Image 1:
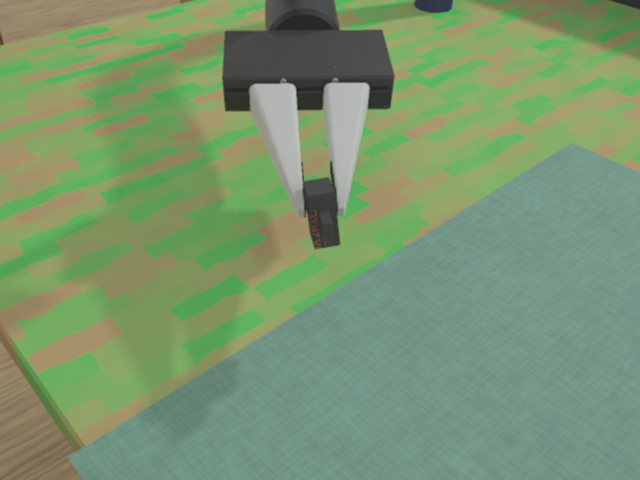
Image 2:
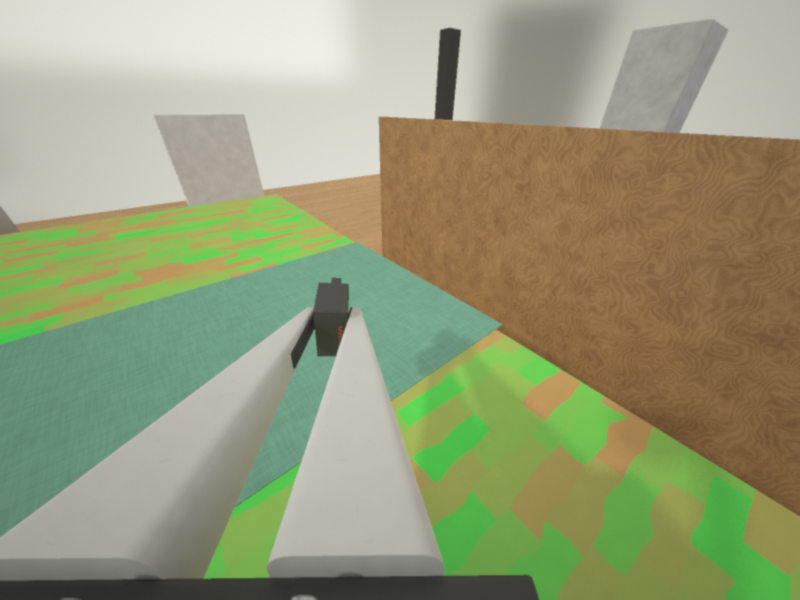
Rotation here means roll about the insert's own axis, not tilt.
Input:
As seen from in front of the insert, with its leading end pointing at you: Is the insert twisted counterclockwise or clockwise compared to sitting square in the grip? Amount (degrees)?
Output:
counterclockwise, 7°
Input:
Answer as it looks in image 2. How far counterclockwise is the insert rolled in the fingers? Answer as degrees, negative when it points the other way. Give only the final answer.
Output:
-7
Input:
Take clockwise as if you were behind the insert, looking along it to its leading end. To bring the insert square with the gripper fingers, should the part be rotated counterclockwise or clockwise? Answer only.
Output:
counterclockwise
